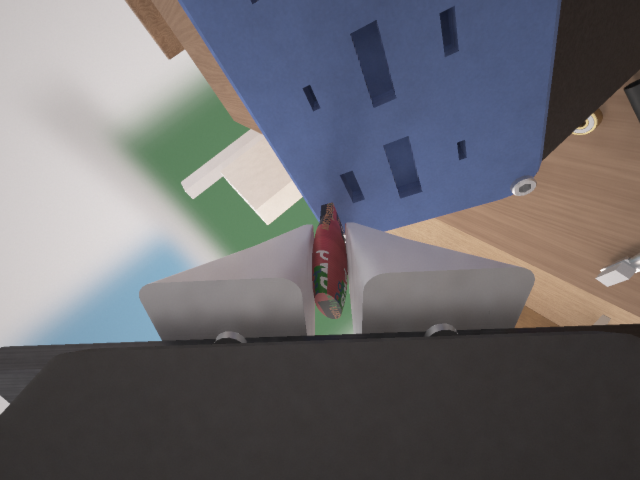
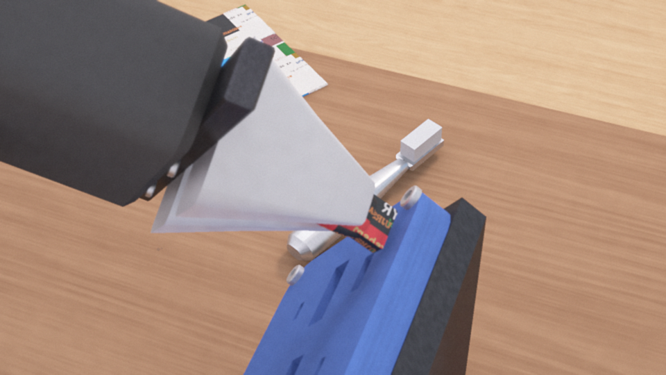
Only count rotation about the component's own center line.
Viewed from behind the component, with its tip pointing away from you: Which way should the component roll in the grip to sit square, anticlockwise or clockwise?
clockwise
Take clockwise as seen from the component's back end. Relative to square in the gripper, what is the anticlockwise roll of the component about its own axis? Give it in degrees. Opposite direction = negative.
17
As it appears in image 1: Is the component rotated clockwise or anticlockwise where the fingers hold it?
anticlockwise
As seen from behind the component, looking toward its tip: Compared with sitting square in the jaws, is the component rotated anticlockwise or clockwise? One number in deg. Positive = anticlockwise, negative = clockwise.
17
